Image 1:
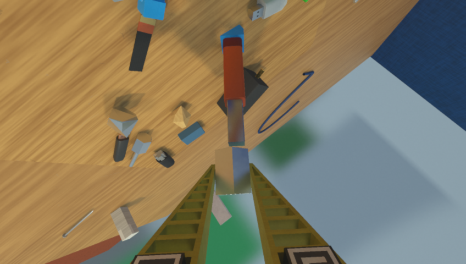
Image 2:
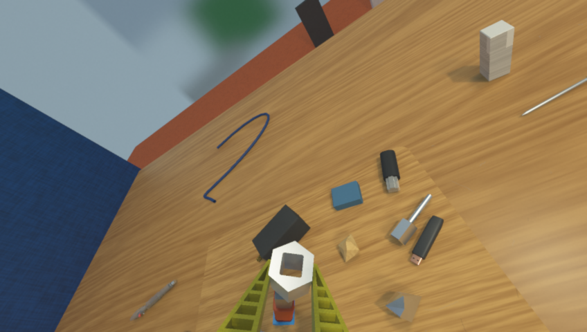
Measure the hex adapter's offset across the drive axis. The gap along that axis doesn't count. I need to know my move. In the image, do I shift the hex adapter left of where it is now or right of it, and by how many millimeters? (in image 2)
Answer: Left of it, 4.9 mm
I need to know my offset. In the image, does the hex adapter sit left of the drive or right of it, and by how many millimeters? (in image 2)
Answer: Right of it, 4.9 mm
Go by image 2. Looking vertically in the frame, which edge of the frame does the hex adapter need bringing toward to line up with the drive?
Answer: The bottom edge
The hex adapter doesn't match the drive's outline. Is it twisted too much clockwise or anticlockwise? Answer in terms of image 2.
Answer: clockwise
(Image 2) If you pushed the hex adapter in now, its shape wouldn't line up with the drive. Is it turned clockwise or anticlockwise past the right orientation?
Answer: It's turned clockwise past it.
